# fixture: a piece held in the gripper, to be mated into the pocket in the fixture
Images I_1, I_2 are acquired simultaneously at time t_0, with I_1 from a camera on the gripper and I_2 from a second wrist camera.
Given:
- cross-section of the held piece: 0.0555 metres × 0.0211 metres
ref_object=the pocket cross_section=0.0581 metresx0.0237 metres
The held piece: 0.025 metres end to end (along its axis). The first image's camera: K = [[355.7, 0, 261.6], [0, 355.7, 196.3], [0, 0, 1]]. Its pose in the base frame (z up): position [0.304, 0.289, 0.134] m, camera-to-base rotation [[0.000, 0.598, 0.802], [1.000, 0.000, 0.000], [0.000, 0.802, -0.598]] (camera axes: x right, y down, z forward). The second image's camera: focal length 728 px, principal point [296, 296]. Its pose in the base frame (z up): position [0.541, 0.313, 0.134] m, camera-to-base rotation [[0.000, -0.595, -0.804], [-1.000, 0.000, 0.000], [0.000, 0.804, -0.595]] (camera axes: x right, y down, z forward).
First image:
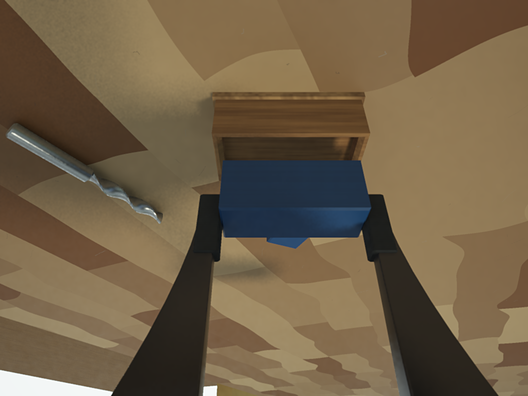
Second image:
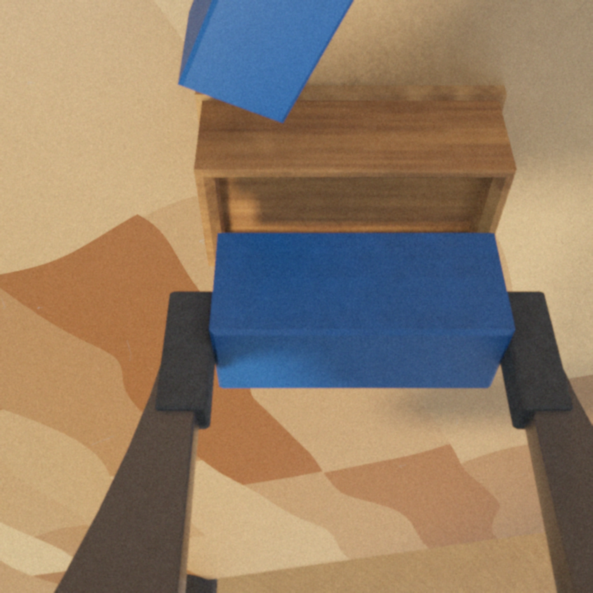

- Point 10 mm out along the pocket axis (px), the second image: [352, 258]
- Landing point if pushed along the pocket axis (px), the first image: [288, 157]

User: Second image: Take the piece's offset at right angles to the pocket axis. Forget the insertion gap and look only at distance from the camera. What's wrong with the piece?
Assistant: Too far from the camera.

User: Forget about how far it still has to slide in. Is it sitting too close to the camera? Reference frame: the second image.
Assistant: No
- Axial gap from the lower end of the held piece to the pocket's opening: 10.4 mm
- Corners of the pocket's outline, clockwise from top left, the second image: [213, 184], [494, 184], [472, 257], [223, 257]
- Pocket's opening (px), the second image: [350, 222]
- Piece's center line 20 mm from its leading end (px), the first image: [292, 214]
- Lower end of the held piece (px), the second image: [352, 263]
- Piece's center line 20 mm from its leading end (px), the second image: [357, 342]
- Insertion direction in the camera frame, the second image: [0.00, -0.80, 0.60]

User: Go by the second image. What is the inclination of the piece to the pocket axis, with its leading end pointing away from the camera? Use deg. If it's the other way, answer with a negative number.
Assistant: 0
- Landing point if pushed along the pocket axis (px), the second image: [350, 226]
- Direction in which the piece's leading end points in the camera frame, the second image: [0.00, -0.80, 0.60]
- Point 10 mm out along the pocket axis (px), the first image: [289, 176]
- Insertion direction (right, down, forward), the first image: [0.00, -0.80, 0.60]
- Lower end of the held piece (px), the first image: [290, 175]
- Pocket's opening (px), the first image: [288, 159]
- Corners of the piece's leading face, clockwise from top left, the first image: [225, 160], [357, 160], [348, 189], [228, 189]
